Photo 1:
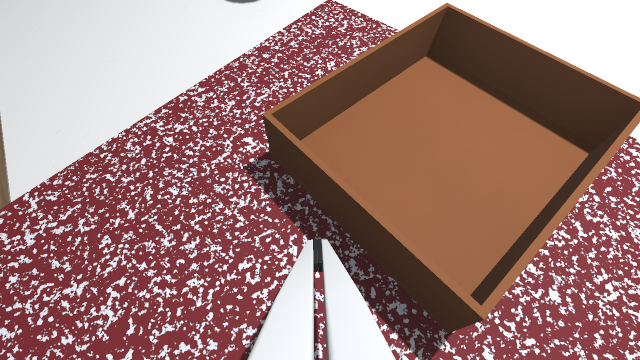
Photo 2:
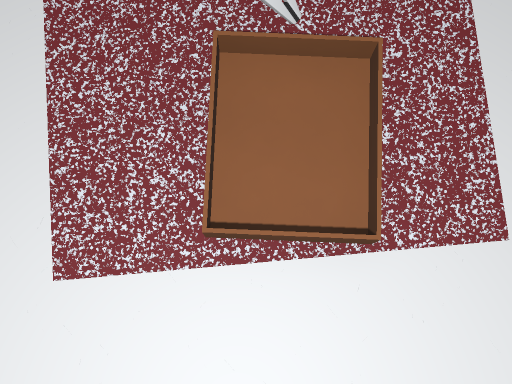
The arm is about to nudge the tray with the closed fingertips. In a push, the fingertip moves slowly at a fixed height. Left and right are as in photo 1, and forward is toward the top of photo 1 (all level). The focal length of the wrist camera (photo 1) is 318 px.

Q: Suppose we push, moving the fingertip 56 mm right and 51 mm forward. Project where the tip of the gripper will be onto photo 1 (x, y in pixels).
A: (404, 168)

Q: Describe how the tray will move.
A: It slides along with almost no turn.

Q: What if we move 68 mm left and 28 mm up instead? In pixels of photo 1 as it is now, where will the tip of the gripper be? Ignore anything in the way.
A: (177, 222)
